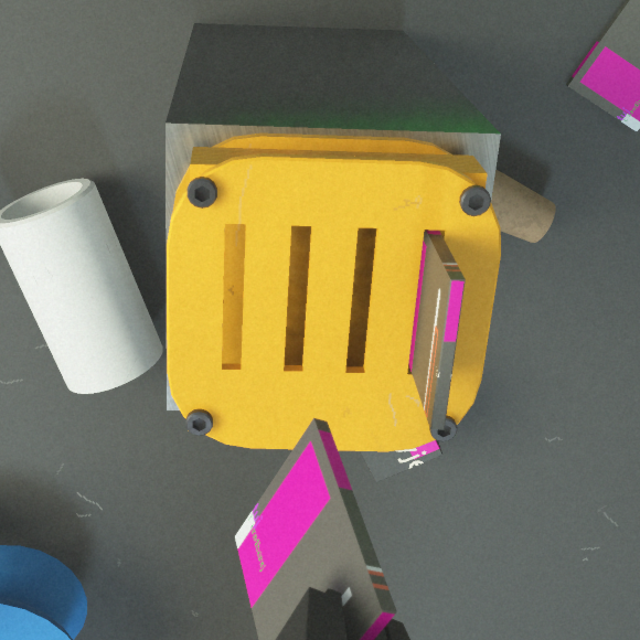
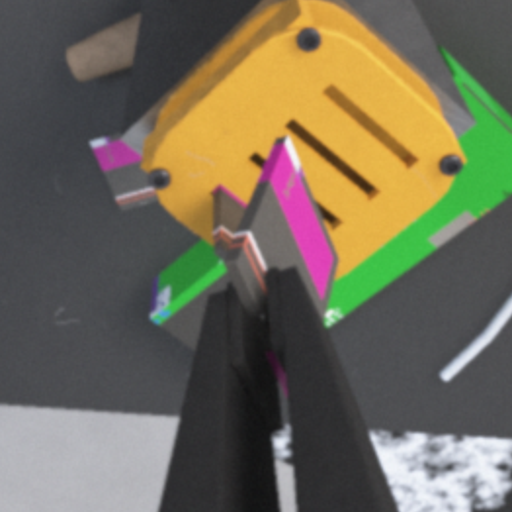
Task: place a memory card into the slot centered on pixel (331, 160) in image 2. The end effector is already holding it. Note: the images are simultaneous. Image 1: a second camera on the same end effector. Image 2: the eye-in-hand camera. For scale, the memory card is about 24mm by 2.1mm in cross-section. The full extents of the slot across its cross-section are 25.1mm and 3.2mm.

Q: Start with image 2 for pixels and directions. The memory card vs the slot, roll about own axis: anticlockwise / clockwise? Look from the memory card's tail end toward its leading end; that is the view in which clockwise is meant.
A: clockwise
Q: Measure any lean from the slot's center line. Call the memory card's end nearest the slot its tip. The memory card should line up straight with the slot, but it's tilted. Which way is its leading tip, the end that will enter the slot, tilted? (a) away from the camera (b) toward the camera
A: a
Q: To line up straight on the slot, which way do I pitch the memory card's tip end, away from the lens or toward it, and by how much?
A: Toward the lens, 4.0°
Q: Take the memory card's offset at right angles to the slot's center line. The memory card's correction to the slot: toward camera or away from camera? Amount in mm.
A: Away from camera, 14 mm.
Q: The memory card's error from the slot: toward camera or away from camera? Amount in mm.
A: Toward camera, 14 mm.
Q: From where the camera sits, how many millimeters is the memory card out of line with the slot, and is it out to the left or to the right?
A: 5 mm, to the left
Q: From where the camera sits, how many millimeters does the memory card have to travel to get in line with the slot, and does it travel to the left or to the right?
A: 5 mm, to the right
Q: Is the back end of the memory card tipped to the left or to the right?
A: left
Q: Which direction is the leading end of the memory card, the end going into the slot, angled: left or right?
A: right
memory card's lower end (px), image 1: (278, 480)
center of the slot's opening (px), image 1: (297, 301)
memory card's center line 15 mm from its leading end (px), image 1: (303, 563)
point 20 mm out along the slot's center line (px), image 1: (304, 356)
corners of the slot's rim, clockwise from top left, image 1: (291, 225), (312, 226), (303, 371), (283, 371)
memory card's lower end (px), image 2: (308, 199)
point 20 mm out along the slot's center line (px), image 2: (346, 222)
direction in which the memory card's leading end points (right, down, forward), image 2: [0.28, -0.44, 0.85]
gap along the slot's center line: 30 mm
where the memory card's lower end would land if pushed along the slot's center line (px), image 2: (292, 106)
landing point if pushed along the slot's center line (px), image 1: (272, 380)
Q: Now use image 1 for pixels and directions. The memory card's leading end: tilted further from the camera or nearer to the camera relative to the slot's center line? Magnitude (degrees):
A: nearer, 13.5°
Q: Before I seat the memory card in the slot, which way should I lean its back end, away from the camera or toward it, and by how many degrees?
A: Toward the camera, by 13.5 degrees.
